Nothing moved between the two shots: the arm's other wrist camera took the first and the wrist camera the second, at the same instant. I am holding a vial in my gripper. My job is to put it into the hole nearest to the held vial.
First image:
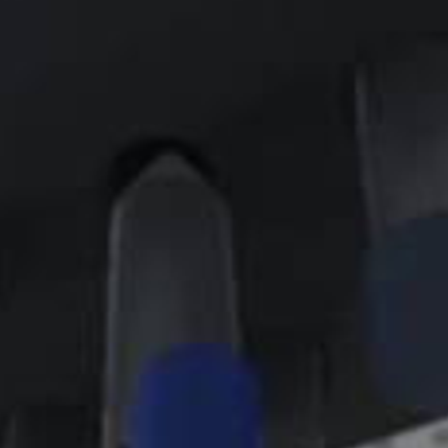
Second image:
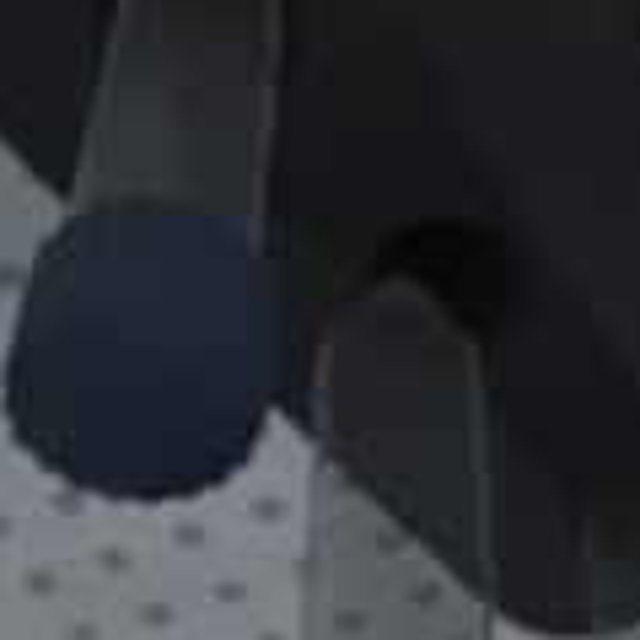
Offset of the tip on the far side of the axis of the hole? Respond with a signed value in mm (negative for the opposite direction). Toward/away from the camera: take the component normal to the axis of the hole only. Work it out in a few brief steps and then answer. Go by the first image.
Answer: The first image: tip at [169, 164], hole at [161, 189]
The second image: tip at [398, 291], hole at [444, 291]
Let g be the gap along the axis, d the offset away from the first image's camera, and s the offset to the right in the first image
s ≈ 0.7 mm
In the first image it looks -3.4 mm out along the axis: 0.56 g + 0.83 d = -3.4
In the second image it looks -4.4 mm across the axis (right is positive): 1.0 d - 0.08 s = -4.4
Solving: g = 0.4 mm, d = -4.3 mm
Final answer: -4.3

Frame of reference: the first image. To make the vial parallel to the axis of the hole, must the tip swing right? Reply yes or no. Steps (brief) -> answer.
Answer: Tip at [169, 164]
30 mm back along its center line: [172, 306]
If it were straight, that would be at [155, 304]
The difference has a component of 17.0 px right
At about 8.6 px/mm, that's 17.0 / 8.6 = 2.0 mm
Its tail end leans asin(2.0 / 30) = 4° that way, so its tip points left
Final answer: Yes

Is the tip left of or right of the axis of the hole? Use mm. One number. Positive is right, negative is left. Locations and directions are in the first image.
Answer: 0.7

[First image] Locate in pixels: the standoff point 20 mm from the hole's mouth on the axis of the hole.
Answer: [152, 279]

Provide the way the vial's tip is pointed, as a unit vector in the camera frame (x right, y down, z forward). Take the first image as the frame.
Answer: [0.00, -0.39, 0.92]

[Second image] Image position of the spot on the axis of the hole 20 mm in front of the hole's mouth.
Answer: [448, 426]

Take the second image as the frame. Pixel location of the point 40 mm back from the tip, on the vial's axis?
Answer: [398, 564]

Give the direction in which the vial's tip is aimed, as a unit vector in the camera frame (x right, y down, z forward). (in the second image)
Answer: [0.00, -0.39, 0.92]

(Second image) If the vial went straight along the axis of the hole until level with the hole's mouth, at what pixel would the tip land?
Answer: [398, 290]

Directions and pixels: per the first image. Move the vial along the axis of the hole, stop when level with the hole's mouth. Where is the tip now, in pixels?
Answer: [169, 163]
